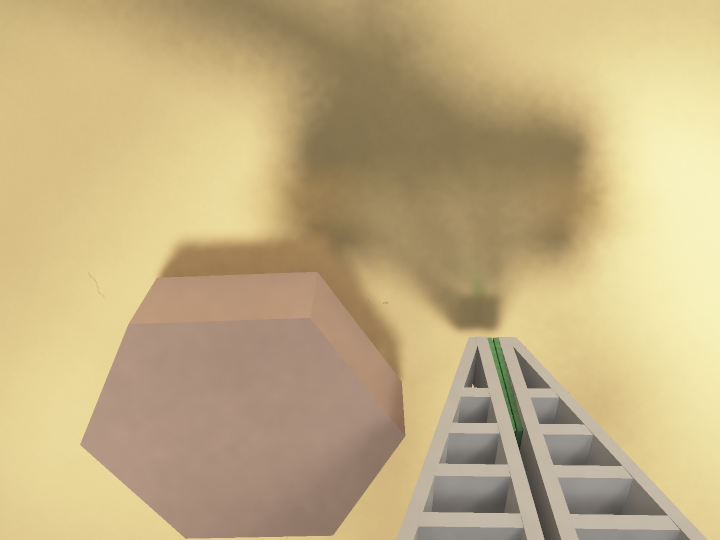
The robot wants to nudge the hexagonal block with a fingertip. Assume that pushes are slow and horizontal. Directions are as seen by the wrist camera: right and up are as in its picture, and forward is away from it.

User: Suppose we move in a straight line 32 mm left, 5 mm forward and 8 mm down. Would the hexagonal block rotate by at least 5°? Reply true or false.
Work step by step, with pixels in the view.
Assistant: The push goes from [490, 355] to [344, 389].
In the view, it goes mostly left.
The center of mass is at [248, 411].
The push's line passes through the center of mass.
Pushing left, through the center of mass, slides it with almost no turn.
Answer: false
